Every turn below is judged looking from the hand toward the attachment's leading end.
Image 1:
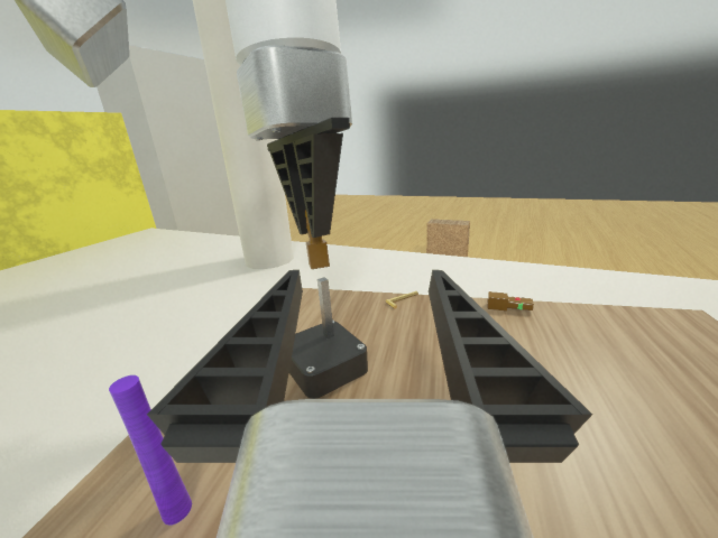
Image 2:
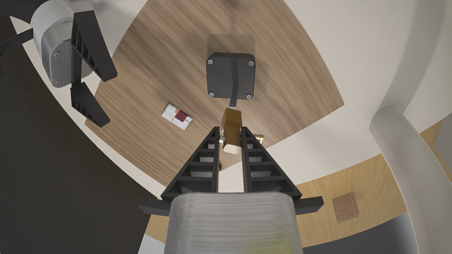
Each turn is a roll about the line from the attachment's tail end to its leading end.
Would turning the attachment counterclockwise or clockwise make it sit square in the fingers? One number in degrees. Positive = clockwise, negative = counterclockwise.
-18.0

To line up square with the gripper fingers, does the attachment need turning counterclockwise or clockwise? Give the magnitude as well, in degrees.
18.0° counterclockwise
